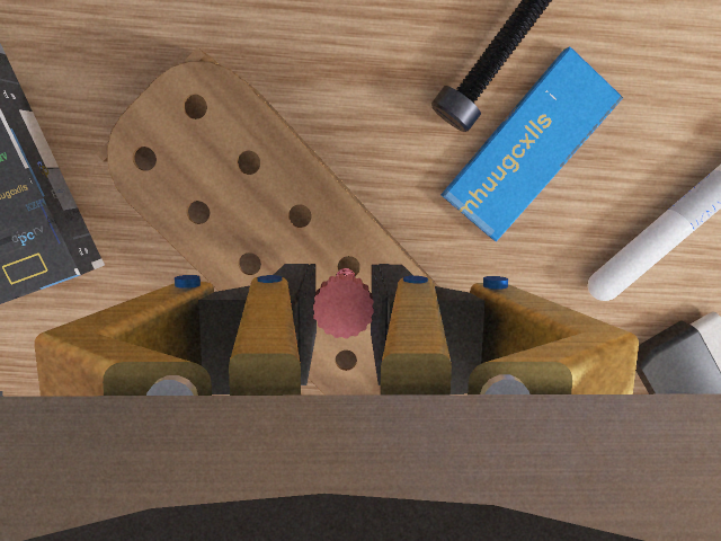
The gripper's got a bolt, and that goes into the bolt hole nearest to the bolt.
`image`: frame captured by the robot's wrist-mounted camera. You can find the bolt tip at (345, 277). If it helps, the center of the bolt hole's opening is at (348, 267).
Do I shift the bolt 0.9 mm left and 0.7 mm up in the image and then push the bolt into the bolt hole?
No. That move goes the wrong way. Shift the bolt 0.9 mm right and 0.7 mm up in the image. Then guide it straight in.

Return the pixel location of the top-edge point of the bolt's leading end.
(345, 268)

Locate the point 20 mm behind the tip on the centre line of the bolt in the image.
(344, 294)

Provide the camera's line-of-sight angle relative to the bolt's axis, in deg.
13

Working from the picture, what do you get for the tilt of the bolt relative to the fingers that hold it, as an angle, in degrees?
1

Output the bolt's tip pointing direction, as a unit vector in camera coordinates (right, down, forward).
[-0.01, -0.20, 0.98]

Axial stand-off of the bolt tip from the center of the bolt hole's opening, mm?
Unclear from nearly end-on: roughly 6 to 24 mm. A look from the side would settle it.

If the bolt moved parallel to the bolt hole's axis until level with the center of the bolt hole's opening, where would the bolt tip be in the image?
(346, 269)

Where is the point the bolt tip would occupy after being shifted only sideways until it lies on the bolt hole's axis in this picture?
(348, 275)
